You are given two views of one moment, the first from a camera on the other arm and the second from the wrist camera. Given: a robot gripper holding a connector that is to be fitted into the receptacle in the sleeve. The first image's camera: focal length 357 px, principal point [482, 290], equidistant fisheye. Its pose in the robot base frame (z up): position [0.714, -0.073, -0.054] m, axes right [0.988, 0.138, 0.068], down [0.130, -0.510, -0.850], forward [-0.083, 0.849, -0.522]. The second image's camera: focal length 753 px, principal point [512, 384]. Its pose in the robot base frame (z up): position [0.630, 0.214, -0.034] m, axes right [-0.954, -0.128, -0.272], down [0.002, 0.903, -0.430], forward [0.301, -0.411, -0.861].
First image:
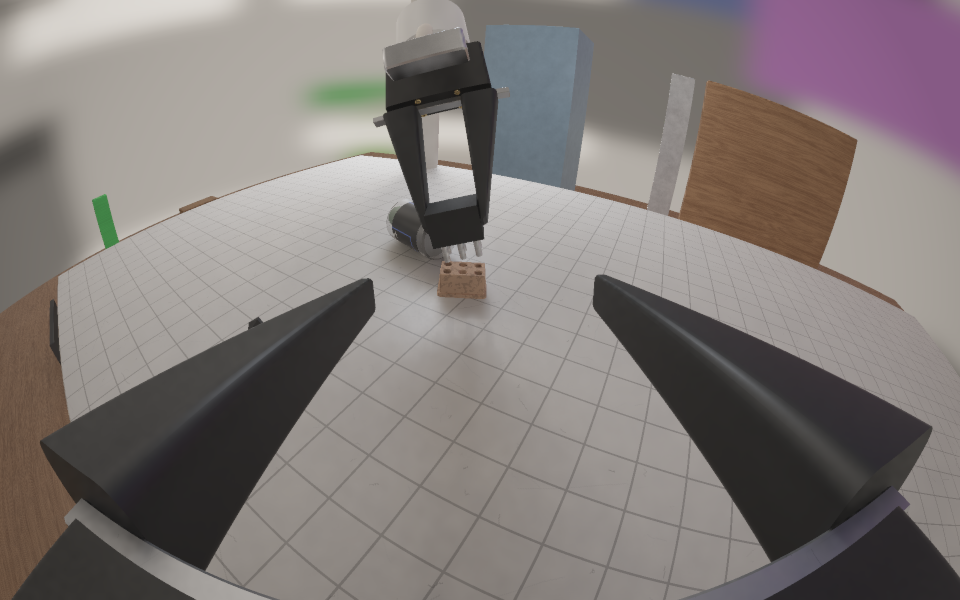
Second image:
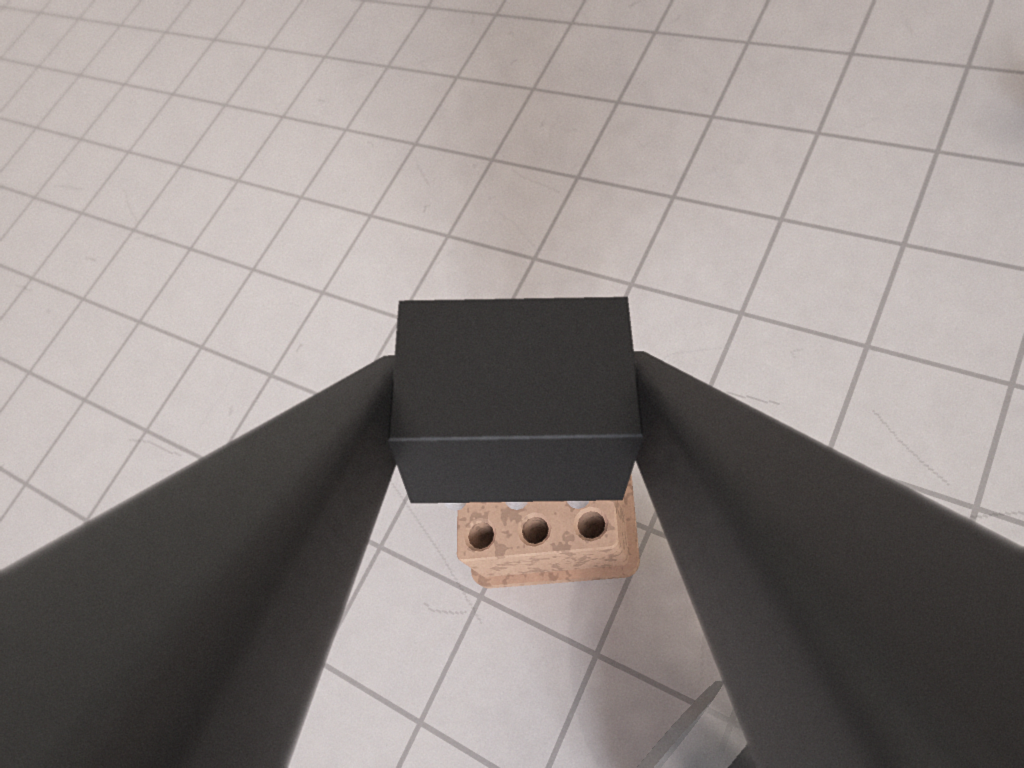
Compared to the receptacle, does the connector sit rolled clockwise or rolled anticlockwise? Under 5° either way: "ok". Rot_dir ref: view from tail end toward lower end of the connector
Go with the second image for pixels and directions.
ok
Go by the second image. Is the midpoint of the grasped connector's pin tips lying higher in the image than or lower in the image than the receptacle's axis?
Higher
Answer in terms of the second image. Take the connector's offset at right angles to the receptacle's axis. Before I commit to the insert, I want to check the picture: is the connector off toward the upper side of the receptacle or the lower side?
It's off toward the upper side in the picture.
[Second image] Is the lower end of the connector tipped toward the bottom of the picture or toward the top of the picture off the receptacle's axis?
Down
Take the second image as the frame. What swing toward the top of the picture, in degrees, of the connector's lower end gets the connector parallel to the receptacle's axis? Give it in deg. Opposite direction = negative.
3
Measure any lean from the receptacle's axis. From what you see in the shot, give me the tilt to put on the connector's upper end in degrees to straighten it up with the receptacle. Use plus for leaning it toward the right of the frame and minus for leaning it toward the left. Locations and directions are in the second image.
-15°
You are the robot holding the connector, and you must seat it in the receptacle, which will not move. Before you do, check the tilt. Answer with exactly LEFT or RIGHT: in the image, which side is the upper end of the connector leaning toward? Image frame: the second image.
RIGHT
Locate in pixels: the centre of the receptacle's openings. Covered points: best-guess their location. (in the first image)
[463, 268]
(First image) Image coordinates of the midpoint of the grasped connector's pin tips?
[463, 254]
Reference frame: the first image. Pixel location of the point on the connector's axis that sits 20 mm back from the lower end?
[457, 230]
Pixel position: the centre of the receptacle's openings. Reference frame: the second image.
[533, 501]
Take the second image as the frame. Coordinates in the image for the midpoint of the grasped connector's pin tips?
[516, 469]
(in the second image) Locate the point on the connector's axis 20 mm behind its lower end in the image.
[515, 425]
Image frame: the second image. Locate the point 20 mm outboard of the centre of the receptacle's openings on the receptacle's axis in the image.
[507, 470]
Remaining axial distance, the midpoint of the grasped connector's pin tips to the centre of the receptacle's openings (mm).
13.3 mm
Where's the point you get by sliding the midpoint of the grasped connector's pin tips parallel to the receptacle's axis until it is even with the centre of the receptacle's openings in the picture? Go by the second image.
[532, 490]
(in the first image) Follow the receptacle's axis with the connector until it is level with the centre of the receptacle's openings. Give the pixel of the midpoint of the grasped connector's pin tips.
[463, 269]
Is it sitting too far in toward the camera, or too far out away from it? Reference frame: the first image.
Too far in toward the camera
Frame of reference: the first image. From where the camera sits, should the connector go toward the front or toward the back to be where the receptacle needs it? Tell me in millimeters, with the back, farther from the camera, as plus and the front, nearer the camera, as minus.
+2.6 mm
